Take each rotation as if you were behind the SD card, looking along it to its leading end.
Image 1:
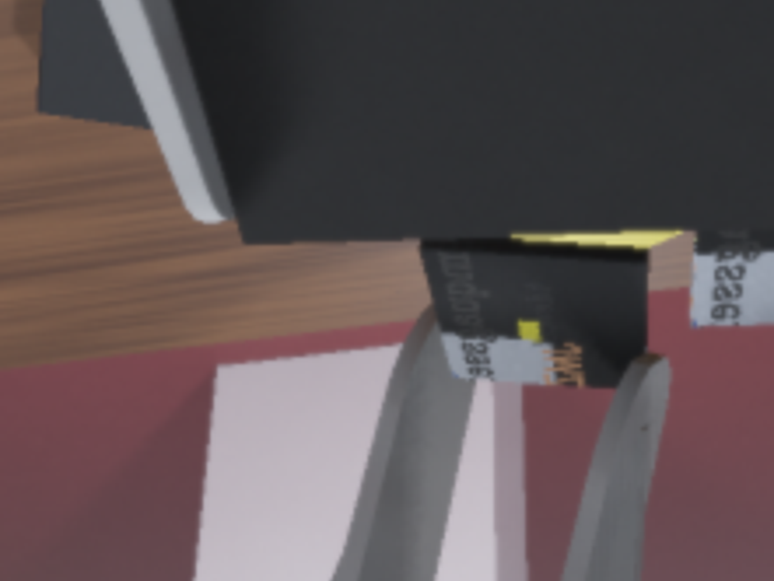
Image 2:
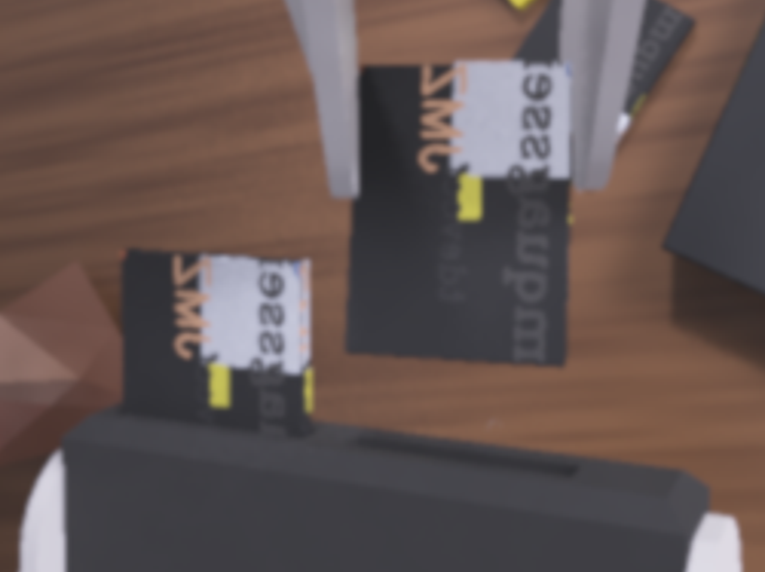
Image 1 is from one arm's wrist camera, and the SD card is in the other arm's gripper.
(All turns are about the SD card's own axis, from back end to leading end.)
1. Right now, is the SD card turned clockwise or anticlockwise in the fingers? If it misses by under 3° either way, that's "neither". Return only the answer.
Clockwise
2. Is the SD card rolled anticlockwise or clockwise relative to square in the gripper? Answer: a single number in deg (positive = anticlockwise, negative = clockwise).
-16.1
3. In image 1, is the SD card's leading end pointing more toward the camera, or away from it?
Toward
